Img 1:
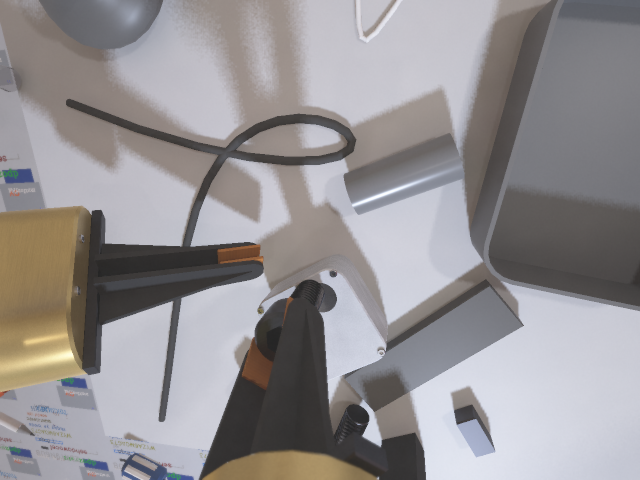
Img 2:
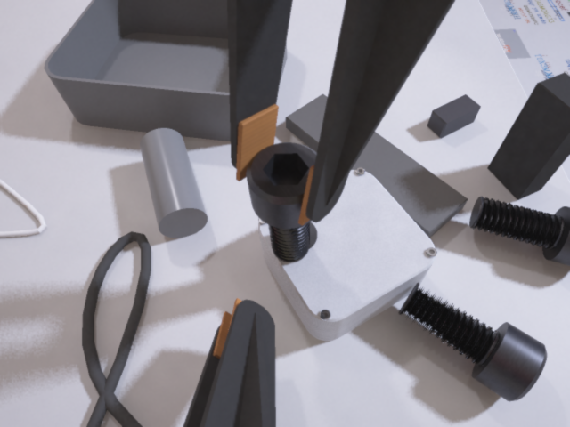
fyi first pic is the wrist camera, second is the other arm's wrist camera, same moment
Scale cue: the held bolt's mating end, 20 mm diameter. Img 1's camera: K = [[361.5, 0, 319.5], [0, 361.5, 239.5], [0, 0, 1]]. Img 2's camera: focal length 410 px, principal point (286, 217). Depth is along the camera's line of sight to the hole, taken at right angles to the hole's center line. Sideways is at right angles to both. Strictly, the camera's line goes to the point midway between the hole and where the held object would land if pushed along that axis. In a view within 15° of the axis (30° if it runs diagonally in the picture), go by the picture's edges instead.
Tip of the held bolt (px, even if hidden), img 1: (310, 292)
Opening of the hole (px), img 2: (297, 234)
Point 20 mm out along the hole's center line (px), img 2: (296, 213)
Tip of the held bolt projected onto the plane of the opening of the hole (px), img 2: (290, 246)
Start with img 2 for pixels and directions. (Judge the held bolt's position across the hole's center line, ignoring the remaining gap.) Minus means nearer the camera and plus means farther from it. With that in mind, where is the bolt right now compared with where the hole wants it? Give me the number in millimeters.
-7 mm
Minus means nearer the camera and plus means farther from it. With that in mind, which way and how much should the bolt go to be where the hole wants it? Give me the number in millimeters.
+7 mm
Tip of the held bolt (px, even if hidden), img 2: (290, 246)
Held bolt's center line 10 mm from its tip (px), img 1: (307, 298)
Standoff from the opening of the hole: 0 mm
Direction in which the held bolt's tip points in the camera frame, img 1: [0.22, -0.26, 0.94]
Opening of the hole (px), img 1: (321, 297)
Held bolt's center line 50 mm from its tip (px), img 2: (287, 187)
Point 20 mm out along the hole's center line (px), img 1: (314, 311)
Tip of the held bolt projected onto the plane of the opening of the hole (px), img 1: (310, 292)
